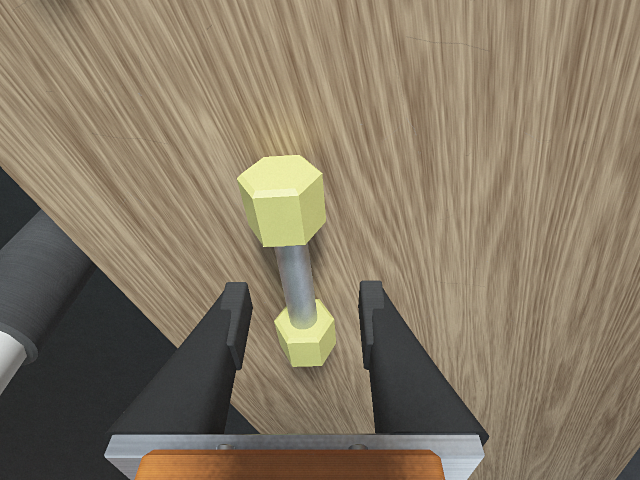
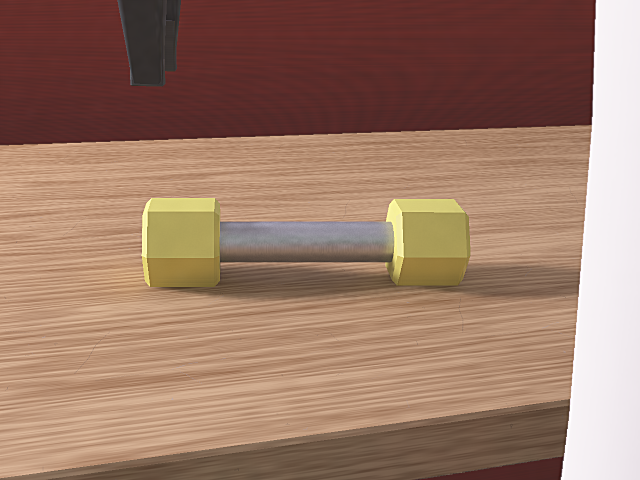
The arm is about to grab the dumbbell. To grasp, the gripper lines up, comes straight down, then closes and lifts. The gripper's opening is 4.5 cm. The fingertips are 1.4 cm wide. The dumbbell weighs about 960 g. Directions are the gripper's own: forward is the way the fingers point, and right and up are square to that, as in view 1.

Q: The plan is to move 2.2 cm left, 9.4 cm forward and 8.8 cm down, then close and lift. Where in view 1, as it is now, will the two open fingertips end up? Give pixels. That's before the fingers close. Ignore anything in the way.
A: [258, 276] and [316, 276]

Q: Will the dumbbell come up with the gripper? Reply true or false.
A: true

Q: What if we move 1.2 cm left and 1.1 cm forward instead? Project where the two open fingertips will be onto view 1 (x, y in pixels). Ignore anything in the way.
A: [226, 275] and [328, 274]

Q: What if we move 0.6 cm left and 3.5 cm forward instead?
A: [249, 239] and [341, 238]

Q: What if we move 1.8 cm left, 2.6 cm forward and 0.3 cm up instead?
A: [220, 247] and [316, 246]

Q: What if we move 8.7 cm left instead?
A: [44, 297] and [150, 296]
